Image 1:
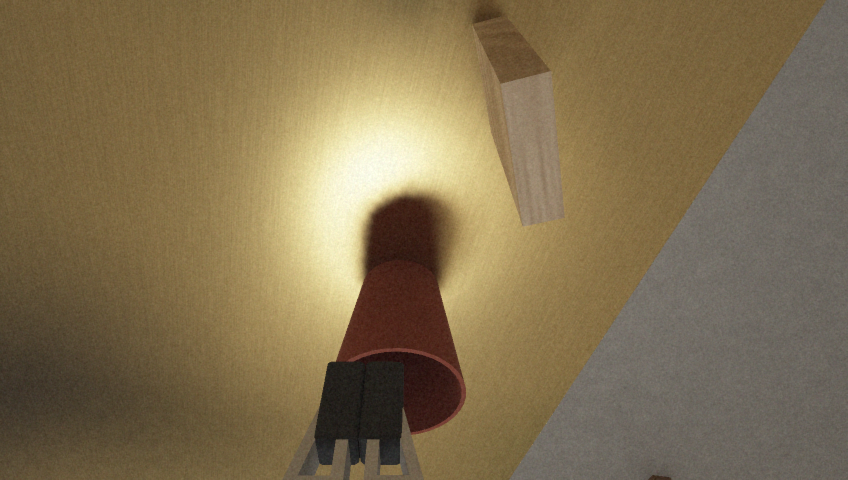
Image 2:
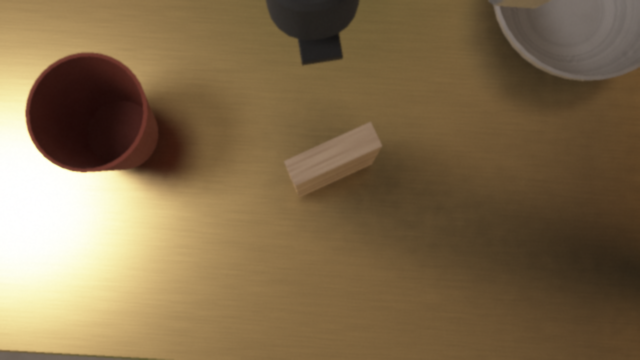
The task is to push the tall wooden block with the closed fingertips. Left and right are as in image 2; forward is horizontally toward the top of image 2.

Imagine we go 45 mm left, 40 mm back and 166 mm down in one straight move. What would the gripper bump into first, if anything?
Nothing
